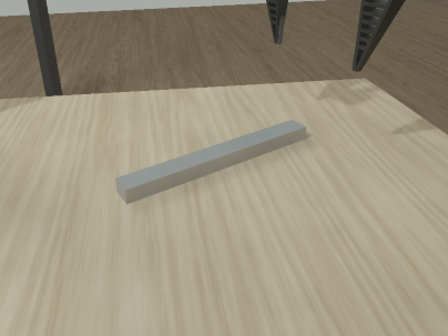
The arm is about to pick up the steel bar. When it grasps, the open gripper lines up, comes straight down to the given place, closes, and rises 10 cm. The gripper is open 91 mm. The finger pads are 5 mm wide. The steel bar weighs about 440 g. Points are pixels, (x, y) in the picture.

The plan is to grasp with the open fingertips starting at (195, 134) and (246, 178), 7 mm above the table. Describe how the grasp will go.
It's held firmly, and lifts cleanly.
